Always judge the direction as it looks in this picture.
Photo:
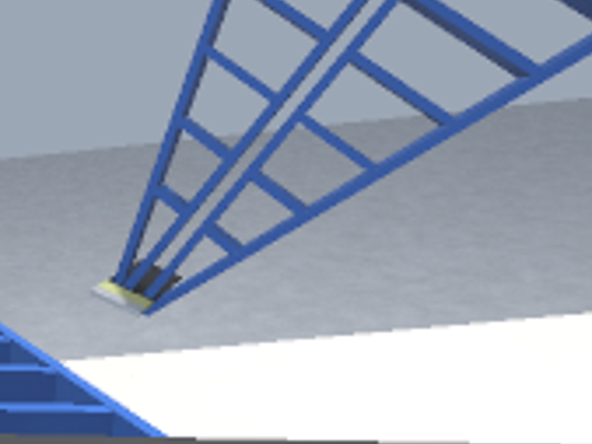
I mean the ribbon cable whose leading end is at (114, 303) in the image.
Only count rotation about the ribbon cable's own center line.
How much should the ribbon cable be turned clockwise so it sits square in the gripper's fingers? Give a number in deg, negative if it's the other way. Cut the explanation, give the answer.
17
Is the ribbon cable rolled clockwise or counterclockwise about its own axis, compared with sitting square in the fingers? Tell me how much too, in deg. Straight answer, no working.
17 degrees counterclockwise
